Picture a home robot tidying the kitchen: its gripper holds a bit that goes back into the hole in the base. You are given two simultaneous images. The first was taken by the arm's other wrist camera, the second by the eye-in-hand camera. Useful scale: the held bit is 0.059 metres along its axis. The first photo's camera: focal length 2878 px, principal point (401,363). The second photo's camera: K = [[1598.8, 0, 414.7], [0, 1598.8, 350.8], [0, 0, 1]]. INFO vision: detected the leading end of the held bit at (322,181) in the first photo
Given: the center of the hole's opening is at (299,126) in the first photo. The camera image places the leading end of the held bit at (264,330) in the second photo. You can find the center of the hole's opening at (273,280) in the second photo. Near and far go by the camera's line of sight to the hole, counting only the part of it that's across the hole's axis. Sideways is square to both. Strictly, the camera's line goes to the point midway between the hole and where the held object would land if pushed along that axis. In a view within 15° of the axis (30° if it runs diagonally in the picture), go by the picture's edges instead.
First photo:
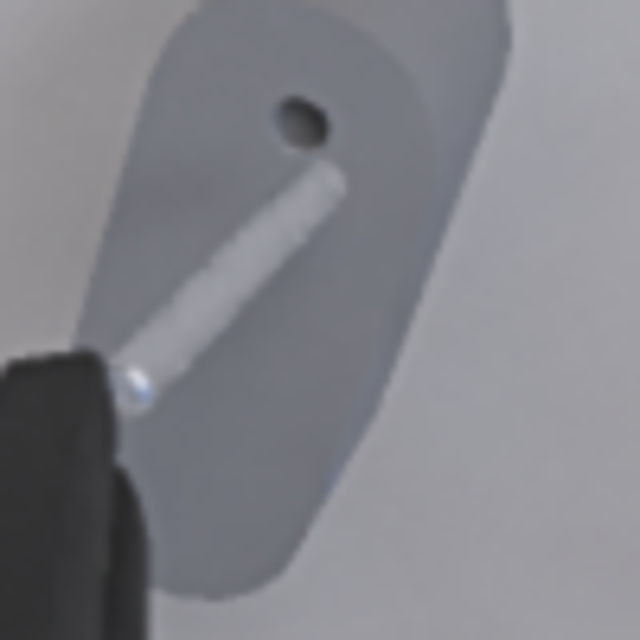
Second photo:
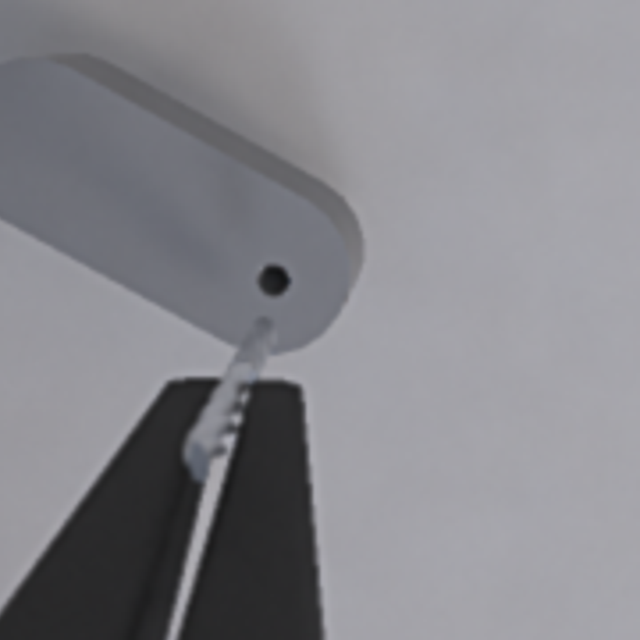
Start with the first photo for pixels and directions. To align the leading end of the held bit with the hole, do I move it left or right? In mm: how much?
left, 3.0 mm
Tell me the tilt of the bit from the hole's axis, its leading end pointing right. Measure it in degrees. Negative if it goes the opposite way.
5
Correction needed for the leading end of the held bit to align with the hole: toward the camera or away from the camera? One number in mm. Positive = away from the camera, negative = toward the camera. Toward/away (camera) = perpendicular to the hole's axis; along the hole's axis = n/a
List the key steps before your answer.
The first photo: leading end at (322,181), hole at (299,126)
The second photo: leading end at (264,330), hole at (273,280)
Let g be the gap along the axis, d the offset away from the first photo's camera, and s the offset to the right in the first photo
s ≈ 3.0 mm
In the first photo it looks 1.8 mm out along the axis: 0.56 g + 0.83 d - 0.01 s = 1.8
In the second photo it looks 2.8 mm across the axis (right is positive): -1.0 d - 0.03 s = 2.8
Solving: g = 7.6 mm, d = -2.9 mm
Final answer: 2.9
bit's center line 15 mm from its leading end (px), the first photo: (215,293)
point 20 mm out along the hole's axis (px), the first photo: (180,291)
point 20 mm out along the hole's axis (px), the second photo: (243,315)
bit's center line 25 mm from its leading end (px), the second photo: (243,373)
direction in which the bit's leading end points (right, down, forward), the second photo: [-0.02, -0.17, 0.99]
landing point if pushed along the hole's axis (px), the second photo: (274,317)
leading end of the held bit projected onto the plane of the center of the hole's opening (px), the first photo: (363,122)
